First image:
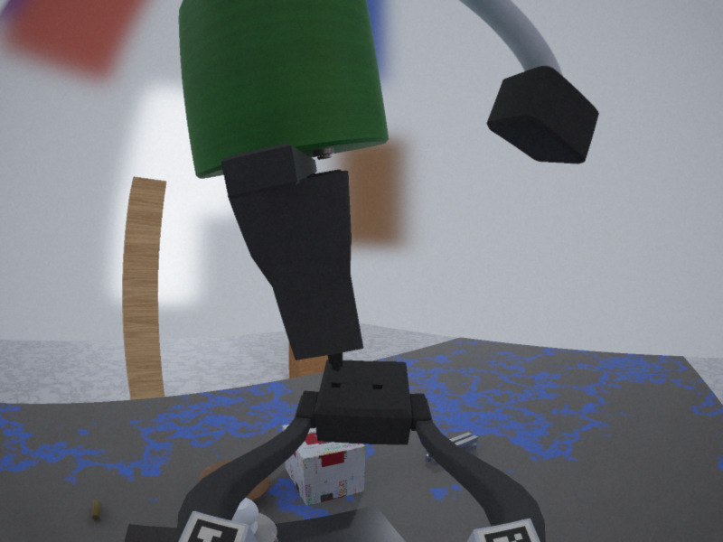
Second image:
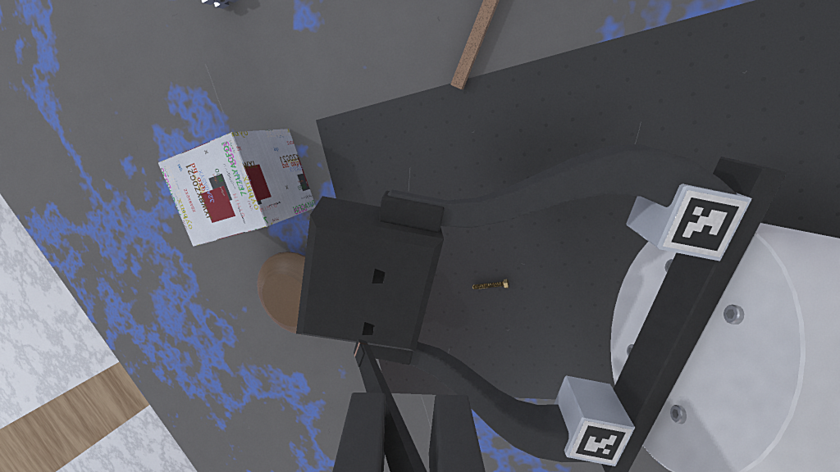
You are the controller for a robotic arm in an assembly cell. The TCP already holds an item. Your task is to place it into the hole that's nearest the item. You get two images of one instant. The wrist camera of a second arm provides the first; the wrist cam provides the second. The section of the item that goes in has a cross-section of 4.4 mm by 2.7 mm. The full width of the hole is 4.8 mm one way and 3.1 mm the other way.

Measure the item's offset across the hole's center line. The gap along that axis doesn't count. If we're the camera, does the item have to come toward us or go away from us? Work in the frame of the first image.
toward us
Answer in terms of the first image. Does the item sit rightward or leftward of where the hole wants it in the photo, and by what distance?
Rightward, 0.6 mm
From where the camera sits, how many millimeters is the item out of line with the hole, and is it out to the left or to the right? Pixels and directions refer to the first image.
0.6 mm, to the right
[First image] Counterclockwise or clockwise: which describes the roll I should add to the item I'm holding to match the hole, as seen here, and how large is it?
Counterclockwise, 8°.
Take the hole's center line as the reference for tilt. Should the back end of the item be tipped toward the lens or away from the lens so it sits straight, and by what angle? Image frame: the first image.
Away from the lens, 19°
